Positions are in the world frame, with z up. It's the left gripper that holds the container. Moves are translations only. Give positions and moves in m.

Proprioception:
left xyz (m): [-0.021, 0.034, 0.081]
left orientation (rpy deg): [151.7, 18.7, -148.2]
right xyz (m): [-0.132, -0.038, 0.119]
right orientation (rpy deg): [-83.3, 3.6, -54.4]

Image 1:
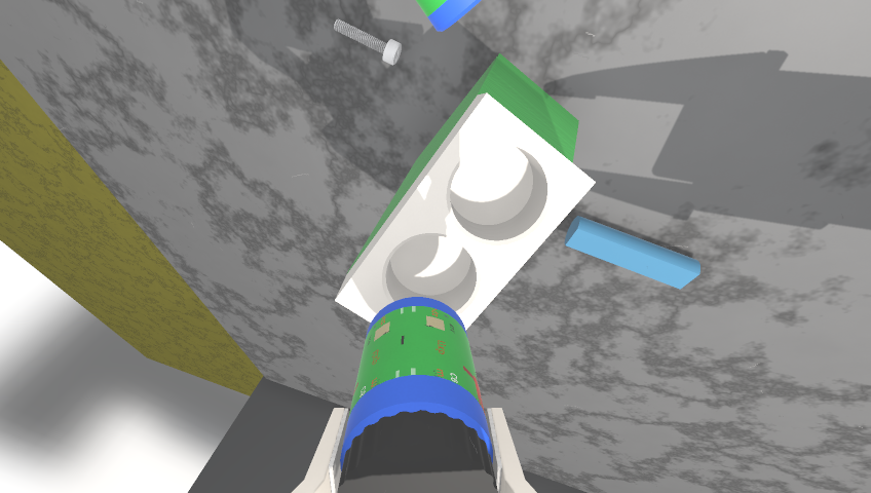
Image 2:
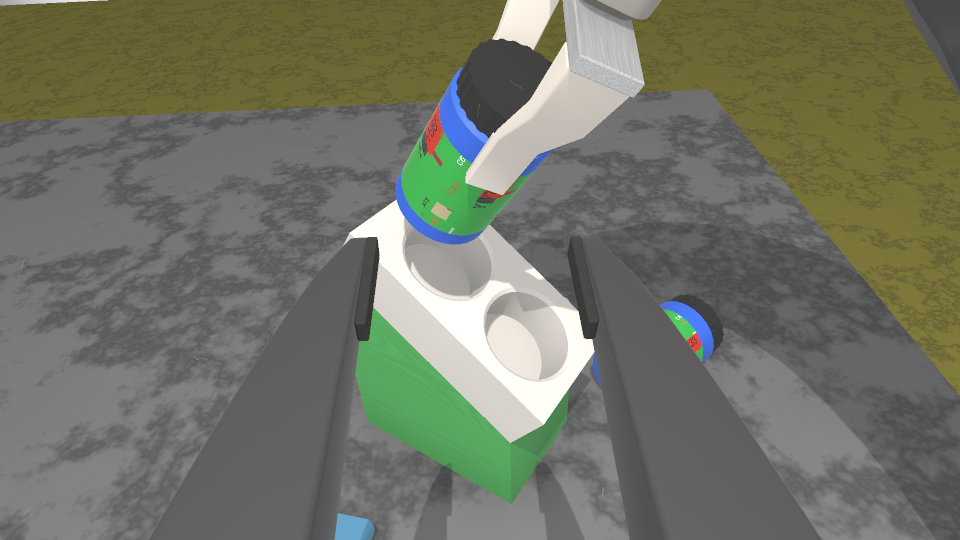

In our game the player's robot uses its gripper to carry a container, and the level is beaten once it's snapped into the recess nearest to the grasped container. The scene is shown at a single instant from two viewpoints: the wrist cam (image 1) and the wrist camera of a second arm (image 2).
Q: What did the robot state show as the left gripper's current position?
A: [-0.021, 0.034, 0.081]
